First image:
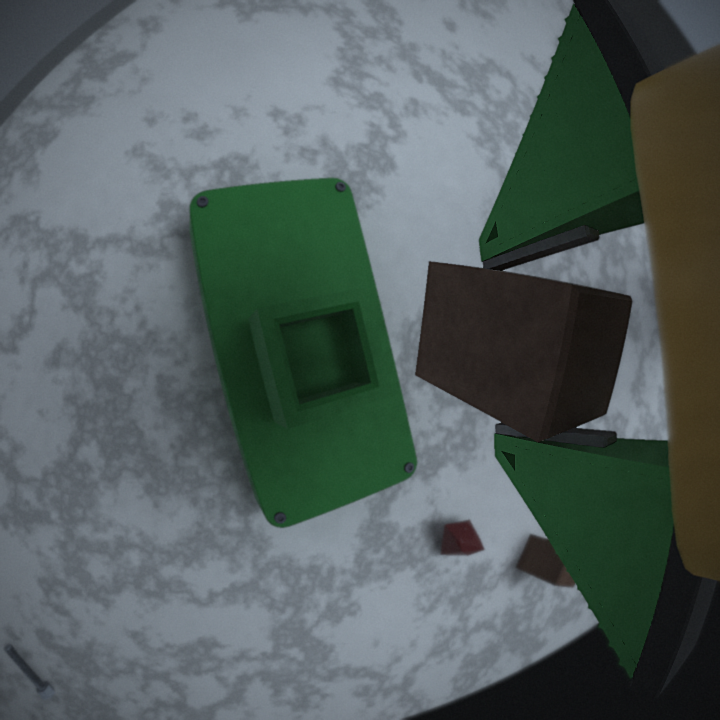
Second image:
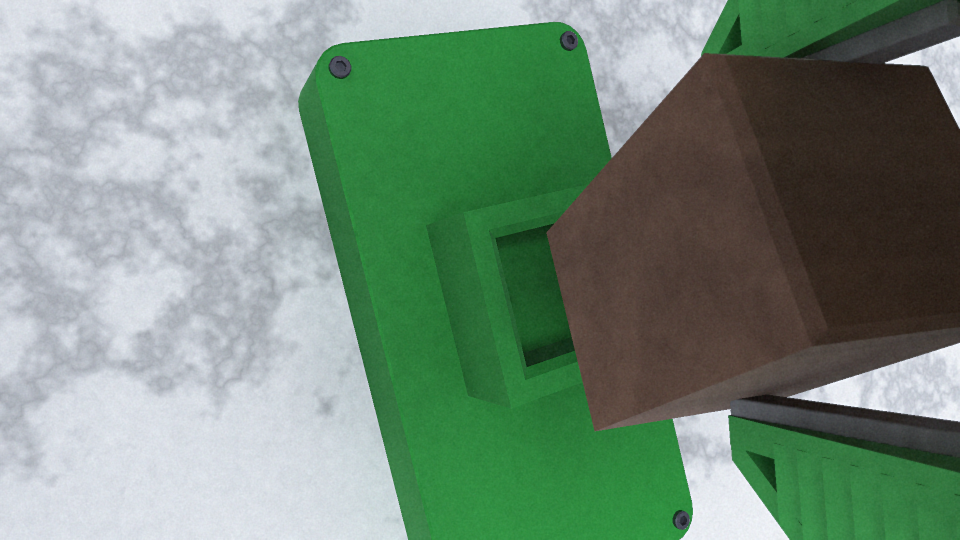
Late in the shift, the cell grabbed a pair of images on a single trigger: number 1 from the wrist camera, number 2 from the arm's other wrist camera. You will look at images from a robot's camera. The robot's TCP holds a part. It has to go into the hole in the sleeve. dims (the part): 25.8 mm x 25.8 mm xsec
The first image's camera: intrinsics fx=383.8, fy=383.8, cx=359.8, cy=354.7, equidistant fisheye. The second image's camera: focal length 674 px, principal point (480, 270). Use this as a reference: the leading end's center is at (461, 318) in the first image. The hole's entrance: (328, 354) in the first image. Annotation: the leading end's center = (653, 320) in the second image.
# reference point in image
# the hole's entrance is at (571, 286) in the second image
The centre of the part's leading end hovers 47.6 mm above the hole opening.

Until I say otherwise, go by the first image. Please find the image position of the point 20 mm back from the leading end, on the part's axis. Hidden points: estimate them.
(525, 339)
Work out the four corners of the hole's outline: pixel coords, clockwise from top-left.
(280, 323), (355, 307), (373, 383), (300, 405)
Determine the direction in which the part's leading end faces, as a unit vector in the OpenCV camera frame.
[-0.48, -0.28, 0.84]
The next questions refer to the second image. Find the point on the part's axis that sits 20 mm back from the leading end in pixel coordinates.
(751, 260)
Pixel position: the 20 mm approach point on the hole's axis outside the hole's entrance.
(630, 282)
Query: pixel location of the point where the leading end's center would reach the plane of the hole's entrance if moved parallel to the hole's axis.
(497, 317)
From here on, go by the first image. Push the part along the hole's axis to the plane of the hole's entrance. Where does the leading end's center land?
(374, 337)
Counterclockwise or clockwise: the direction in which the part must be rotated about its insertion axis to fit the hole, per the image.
counterclockwise
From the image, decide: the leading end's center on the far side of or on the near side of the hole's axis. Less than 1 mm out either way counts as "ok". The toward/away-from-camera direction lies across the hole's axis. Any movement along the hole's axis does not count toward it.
Far side
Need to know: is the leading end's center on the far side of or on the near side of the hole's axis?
Far side
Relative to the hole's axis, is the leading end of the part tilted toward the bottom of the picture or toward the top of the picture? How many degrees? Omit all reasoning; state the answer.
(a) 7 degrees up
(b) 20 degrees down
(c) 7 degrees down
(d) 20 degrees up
d
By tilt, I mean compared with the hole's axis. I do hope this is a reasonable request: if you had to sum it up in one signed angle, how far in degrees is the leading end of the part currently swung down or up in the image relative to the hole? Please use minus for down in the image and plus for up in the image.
+20°
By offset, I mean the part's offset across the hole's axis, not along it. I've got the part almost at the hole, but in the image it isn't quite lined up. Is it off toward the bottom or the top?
top
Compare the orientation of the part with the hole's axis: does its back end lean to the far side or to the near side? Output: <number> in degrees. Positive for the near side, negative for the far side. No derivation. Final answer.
-2
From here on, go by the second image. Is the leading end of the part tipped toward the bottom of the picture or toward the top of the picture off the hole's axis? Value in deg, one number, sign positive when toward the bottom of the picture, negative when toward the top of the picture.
19
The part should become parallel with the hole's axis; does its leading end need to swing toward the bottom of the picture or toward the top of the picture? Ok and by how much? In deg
19 degrees up
